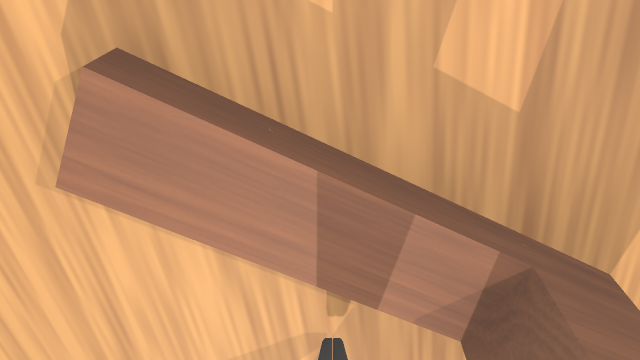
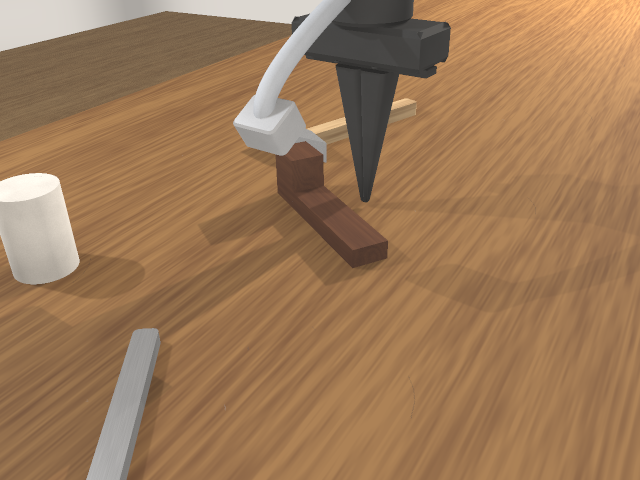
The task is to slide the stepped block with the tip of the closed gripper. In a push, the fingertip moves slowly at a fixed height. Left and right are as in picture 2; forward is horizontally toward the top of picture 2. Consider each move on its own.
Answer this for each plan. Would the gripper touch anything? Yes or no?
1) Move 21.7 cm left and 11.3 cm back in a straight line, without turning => Yes
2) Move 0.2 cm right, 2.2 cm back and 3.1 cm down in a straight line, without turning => Yes
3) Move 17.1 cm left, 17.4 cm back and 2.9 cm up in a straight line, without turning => Yes
